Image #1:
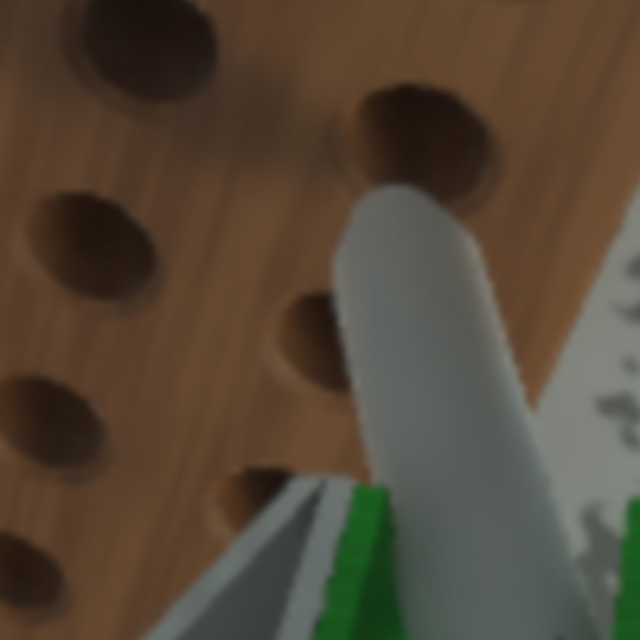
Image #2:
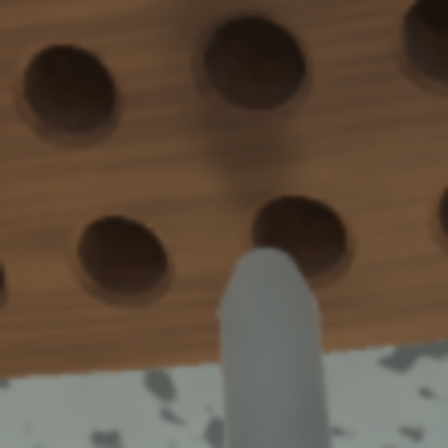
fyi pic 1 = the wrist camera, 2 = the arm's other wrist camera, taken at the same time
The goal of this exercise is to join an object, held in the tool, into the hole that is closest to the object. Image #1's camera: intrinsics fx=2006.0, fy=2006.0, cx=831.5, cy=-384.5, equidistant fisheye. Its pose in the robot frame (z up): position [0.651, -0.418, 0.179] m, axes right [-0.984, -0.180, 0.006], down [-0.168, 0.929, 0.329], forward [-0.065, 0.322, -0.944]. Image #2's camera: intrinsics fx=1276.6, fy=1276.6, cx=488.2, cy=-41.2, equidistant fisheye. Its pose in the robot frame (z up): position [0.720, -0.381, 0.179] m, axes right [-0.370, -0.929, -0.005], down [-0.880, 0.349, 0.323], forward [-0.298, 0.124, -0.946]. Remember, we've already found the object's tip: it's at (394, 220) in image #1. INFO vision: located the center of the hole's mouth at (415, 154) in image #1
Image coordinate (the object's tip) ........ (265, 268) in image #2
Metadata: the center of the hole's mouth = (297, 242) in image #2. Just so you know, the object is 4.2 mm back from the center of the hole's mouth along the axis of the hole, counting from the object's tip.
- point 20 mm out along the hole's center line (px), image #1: (358, 340)
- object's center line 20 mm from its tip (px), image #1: (441, 409)
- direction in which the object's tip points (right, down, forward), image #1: [-0.32, -0.30, 0.90]
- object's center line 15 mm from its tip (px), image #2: (273, 385)
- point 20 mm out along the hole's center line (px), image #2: (267, 357)
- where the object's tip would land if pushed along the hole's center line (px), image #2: (271, 246)
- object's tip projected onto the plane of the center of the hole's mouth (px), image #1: (405, 184)

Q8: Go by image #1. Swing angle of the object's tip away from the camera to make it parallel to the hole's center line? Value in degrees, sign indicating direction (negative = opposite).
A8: -7

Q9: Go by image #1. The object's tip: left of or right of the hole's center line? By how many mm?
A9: 0.0 mm

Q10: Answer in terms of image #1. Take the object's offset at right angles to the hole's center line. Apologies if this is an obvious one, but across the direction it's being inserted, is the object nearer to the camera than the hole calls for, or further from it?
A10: further

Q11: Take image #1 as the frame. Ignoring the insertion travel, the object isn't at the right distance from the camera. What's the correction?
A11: Bring it closer to the camera.

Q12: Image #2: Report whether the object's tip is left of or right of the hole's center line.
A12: left
